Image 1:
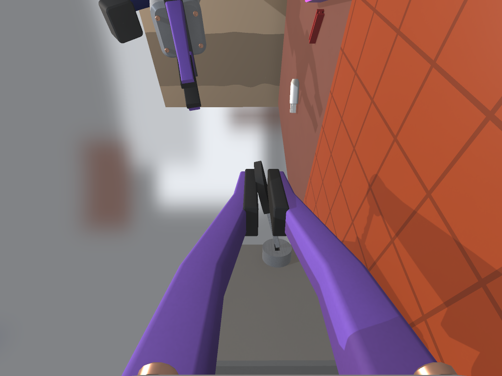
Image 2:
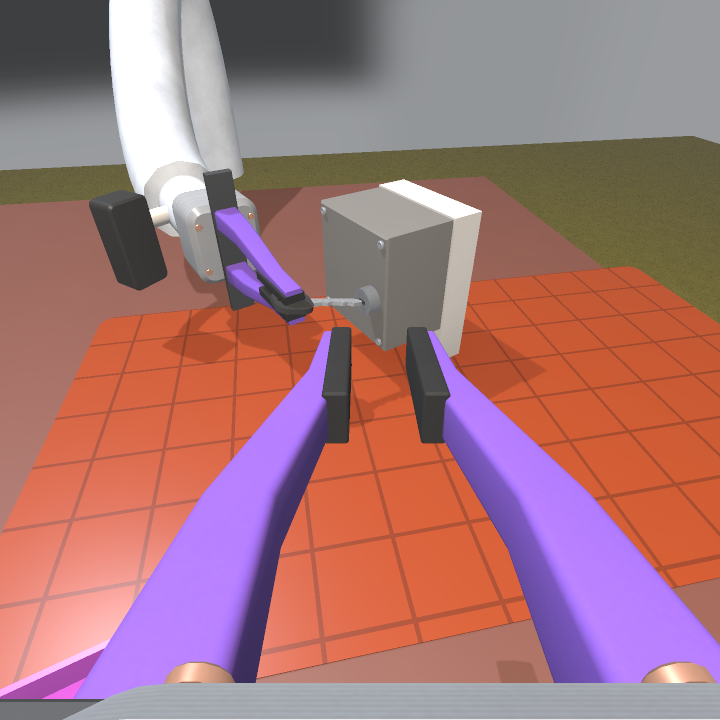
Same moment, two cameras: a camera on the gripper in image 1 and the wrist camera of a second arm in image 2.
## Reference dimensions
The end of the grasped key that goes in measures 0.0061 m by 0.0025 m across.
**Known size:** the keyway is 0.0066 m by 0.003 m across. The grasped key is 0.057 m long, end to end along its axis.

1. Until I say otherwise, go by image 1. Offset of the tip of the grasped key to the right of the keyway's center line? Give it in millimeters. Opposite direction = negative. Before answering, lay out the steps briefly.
Tip at (278, 246), keyway at (277, 247)
Gap along the axis ≈ 0.6 mm
Pushed straight in, it lands at (278, 247)
Its miss has a component of 0.9 px right
Scale that way ≈ 1.69 px/mm
Offset = 0.9 / 1.69 = 0.5 mm
=> 0.5
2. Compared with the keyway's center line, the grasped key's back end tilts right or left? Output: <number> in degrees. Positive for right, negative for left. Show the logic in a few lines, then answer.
Tip at (278, 246)
50 mm back along its center line: (260, 179)
If it were straight, that would be at (282, 168)
The difference has a component of 20.3 px left
At about 2.01 px/mm, that's 20.3 / 2.01 = 10.1 mm
Its back end leans asin(10.1 / 50) = 12° that way, so its tip points right
=> -12
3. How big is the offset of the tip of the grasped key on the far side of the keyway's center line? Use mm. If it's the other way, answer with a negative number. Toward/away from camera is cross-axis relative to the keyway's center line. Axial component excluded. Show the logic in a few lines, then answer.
Image 1: tip at (278, 246), keyway at (277, 247)
Image 2: tip at (361, 302), keyway at (362, 301)
Let g be the gap along the axis, d the offset away from image 1's camera, and s the offset to the right in image 1
s ≈ 0.6 mm
In image 1 it looks 0.4 mm out along the axis: 0.79 g + 0.61 d = 0.4
In image 2 it looks 0.8 mm out along the axis: 0.88 g - 0.35 d + 0.33 s = 0.8
Solving: g = 0.6 mm, d = -0.2 mm
=> -0.2
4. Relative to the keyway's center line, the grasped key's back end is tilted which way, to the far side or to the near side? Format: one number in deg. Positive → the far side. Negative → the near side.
-13
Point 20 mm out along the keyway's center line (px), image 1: (278, 218)
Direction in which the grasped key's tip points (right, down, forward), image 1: [0.23, 0.78, 0.58]
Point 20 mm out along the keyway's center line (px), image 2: (335, 311)
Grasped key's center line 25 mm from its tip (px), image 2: (324, 302)
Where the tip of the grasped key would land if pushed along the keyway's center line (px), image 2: (362, 302)
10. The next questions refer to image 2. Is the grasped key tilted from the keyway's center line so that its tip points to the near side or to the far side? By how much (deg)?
1° to the near side
